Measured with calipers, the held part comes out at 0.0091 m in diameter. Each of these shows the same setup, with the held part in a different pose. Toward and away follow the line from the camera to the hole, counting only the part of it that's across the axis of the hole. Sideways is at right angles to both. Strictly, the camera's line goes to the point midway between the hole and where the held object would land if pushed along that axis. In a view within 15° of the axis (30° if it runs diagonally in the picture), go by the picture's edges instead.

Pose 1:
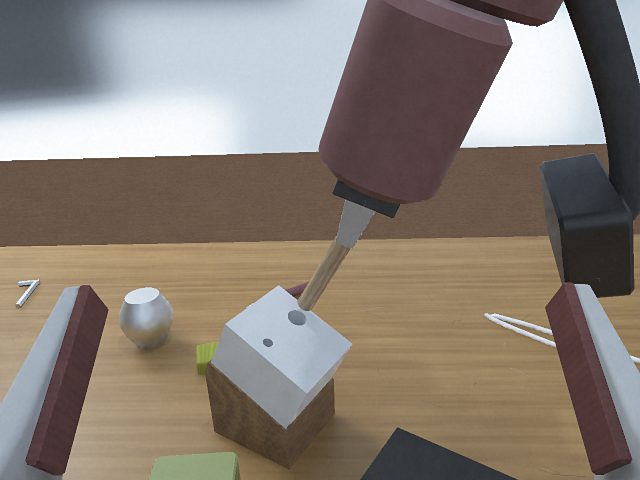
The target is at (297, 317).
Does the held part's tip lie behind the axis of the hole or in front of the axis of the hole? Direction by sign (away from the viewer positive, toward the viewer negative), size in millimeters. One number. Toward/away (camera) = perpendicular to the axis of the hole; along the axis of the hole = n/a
4.9
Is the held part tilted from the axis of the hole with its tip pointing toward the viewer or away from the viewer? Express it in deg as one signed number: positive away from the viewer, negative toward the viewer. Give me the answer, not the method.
2
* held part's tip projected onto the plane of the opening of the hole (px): (300, 312)

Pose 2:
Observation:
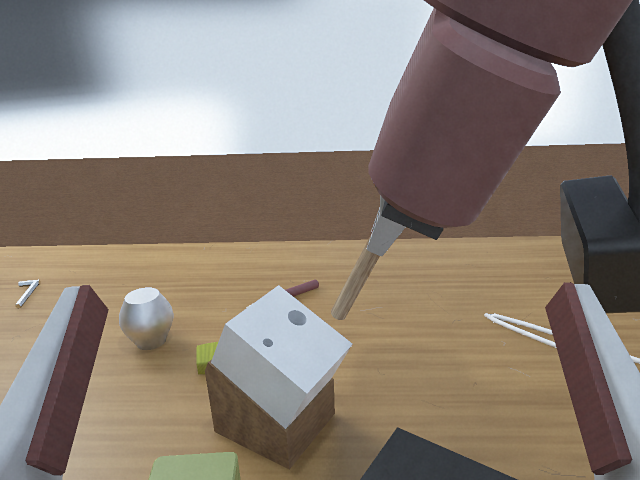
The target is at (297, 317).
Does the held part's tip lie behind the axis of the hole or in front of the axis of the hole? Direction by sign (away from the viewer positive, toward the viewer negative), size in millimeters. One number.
16.8
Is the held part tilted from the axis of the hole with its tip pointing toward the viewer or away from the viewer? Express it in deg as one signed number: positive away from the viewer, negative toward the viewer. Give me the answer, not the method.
0
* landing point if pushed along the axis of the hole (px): (337, 315)
